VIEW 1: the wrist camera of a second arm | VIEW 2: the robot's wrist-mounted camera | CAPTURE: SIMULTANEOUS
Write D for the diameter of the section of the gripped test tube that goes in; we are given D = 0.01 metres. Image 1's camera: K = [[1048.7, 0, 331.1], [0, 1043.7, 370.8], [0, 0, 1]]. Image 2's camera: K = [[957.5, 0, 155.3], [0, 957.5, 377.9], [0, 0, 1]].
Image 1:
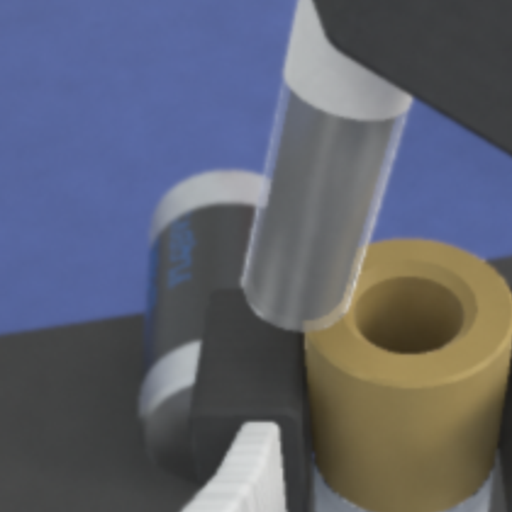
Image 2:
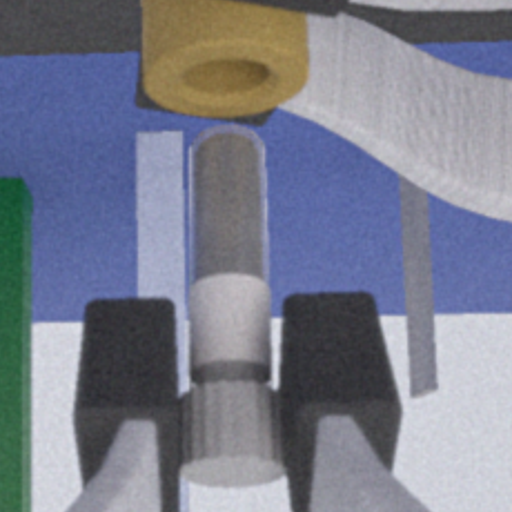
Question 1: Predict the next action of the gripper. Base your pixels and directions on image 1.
Tilt the gripped test tube's back end 14° left and 4° towards the camera, pivoting on its tip. Move the gripped test tube 11 mm right and 2 mm away from the camera. Then push it straight in.
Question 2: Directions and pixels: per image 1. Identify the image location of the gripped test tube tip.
(294, 298)
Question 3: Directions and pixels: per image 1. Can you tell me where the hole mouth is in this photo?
(409, 305)
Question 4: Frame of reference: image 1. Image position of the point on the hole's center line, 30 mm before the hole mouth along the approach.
(420, 16)
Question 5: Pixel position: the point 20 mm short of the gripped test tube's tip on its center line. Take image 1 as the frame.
(342, 108)
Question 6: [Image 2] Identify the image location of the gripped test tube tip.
(226, 145)
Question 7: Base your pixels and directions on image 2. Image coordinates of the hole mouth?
(226, 83)
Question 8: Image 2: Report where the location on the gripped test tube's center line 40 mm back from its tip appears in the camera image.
(231, 430)
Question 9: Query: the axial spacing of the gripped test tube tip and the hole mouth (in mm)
4 mm
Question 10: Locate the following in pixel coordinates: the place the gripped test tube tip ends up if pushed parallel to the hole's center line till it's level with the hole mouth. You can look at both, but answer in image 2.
(226, 120)
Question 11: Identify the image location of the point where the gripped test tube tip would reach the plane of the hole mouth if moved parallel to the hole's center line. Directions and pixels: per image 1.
(296, 325)
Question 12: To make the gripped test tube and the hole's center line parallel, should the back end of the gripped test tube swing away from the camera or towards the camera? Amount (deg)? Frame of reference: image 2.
Away, 14°
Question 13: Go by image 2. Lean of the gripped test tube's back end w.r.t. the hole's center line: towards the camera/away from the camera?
Towards
